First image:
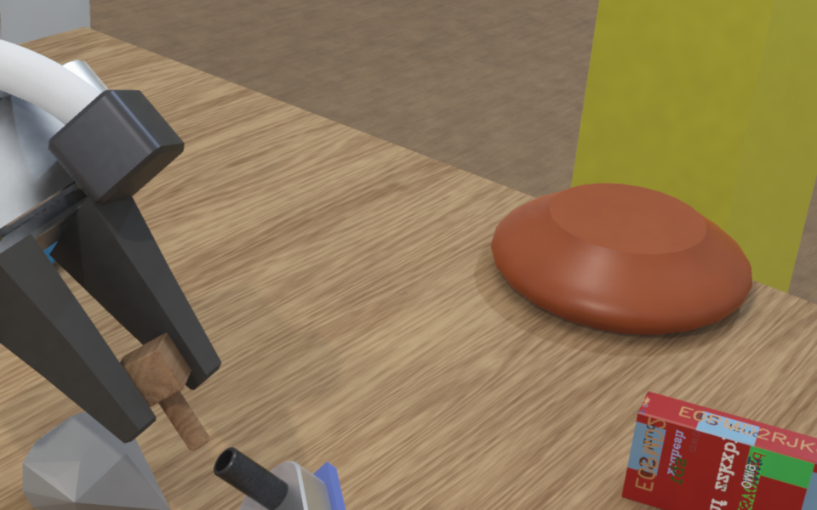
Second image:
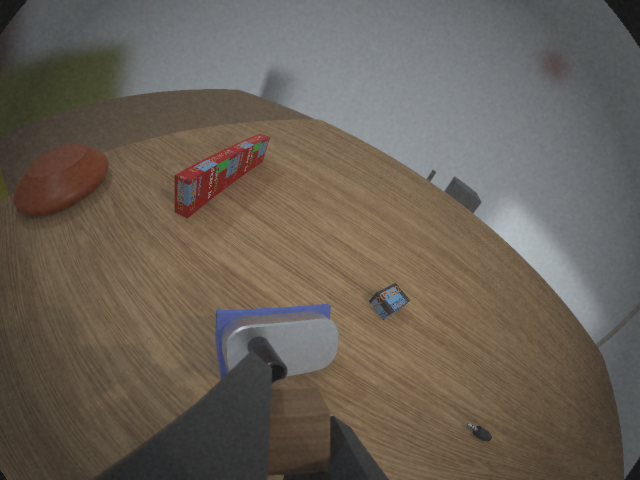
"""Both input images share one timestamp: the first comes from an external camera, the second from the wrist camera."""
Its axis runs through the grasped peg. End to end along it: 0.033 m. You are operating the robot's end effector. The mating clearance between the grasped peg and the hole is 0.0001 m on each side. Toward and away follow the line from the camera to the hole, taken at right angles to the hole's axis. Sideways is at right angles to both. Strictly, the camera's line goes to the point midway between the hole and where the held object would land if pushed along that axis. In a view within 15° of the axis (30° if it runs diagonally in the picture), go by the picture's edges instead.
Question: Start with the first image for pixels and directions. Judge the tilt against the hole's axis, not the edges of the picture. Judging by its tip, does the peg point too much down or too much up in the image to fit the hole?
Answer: down
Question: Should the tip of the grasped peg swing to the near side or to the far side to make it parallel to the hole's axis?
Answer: Far side
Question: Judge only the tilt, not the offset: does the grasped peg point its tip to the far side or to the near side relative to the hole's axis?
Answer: Near side
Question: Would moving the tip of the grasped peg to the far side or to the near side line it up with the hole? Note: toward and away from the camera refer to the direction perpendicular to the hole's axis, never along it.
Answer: Near side
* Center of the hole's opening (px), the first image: (223,460)
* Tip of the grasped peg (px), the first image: (200,444)
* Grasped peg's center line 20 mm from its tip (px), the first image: (164,389)
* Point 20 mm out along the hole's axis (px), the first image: (173,427)
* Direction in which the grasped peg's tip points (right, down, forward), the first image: [0.49, 0.84, 0.23]
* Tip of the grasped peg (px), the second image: (281,389)
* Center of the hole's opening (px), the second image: (274,373)
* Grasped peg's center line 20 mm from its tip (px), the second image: (285,417)
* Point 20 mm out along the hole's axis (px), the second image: (297,408)
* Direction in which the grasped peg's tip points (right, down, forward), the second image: [-0.17, 0.19, 0.97]
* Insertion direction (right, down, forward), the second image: [-0.46, -0.08, 0.89]
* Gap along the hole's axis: 0.93 cm
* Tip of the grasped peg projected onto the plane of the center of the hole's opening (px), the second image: (272,374)
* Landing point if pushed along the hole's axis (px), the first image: (223,459)
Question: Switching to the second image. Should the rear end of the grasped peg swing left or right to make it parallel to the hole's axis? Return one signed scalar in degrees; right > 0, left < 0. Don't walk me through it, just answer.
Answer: 9
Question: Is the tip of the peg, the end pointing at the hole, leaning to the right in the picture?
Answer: Yes
